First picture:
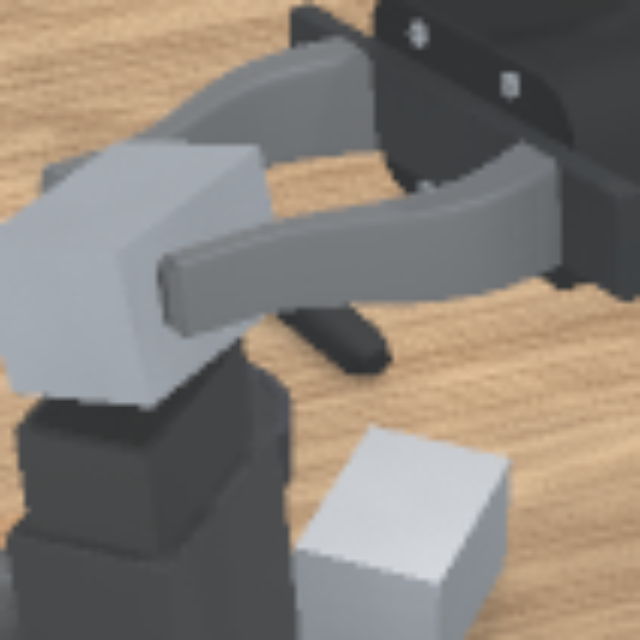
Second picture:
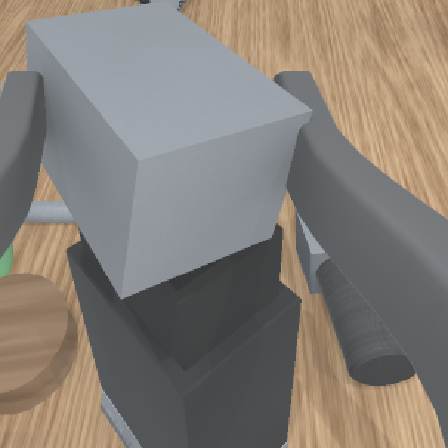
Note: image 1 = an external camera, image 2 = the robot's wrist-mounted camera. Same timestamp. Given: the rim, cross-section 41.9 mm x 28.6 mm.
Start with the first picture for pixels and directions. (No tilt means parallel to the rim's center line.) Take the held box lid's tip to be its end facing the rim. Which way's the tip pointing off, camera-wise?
Toward the camera.
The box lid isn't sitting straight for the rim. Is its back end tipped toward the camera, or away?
Away
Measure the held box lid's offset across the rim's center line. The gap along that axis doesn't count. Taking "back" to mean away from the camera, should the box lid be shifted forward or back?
back
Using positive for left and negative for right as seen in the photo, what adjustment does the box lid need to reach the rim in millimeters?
+5.2 mm
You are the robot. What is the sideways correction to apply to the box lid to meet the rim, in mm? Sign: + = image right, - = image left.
-5.2 mm
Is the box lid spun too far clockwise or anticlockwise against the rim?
clockwise
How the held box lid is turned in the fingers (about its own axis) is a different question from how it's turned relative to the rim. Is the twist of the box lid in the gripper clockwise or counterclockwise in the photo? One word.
counterclockwise
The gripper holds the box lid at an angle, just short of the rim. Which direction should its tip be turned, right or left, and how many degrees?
Left, 6 degrees
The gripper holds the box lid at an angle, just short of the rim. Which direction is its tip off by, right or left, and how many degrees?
Right, 6 degrees
